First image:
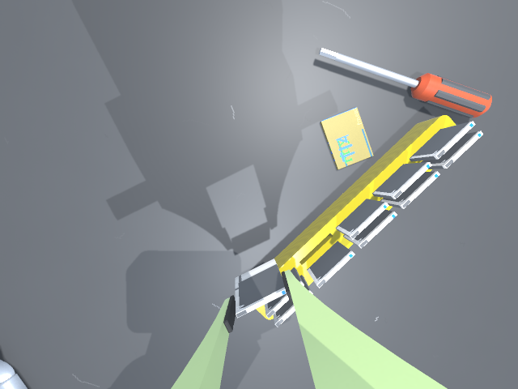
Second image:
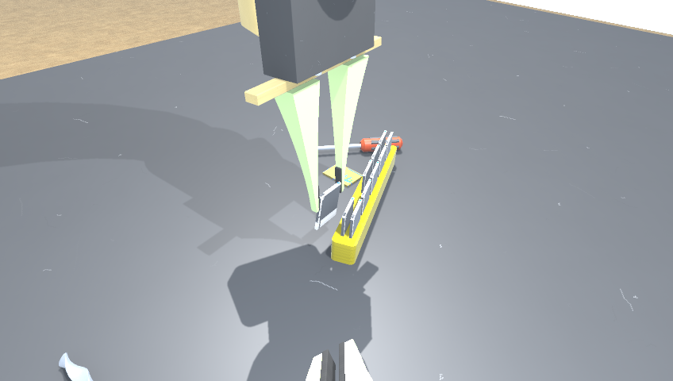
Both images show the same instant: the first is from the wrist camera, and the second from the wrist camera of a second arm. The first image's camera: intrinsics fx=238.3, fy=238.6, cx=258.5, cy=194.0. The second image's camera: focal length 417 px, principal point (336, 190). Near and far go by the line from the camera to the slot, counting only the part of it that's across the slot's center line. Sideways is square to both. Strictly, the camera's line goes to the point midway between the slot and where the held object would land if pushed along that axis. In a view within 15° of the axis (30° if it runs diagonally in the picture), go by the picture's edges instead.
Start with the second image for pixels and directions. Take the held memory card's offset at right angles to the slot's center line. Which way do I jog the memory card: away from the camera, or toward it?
away
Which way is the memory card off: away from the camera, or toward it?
toward
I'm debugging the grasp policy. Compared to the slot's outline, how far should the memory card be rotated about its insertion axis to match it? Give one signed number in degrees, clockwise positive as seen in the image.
-18°
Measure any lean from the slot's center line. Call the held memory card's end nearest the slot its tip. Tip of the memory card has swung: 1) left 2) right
1
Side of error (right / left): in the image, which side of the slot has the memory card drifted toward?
Left
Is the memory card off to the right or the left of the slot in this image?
The left
